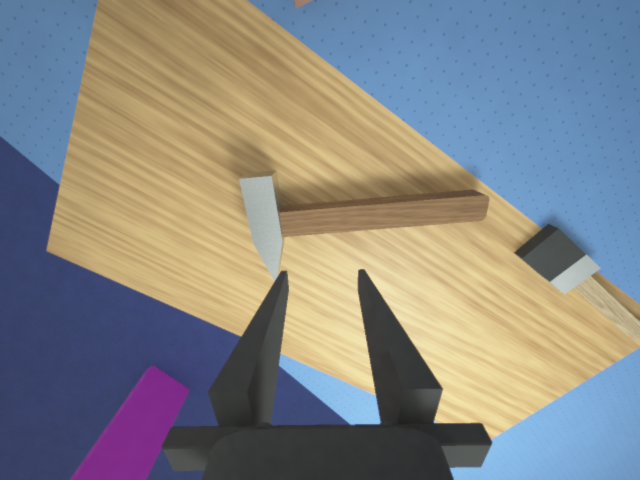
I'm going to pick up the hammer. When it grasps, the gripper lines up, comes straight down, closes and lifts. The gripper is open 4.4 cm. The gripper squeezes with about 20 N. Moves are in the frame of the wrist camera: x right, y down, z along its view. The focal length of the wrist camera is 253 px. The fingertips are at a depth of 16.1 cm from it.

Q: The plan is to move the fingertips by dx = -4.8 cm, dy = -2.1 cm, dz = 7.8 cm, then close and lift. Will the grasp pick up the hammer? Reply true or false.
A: true

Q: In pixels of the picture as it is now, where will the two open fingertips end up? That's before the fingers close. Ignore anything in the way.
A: (247, 244) and (293, 243)

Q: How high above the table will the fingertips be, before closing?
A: 1.2 cm

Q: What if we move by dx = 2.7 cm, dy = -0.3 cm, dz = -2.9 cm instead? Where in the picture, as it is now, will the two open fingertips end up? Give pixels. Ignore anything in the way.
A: (333, 283) and (418, 281)

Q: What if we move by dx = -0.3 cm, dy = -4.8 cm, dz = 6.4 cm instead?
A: (294, 214) and (344, 213)

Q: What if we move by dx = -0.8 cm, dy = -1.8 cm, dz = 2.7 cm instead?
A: (282, 250) and (341, 248)

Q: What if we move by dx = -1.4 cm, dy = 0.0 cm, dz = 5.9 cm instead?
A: (280, 269) and (331, 268)
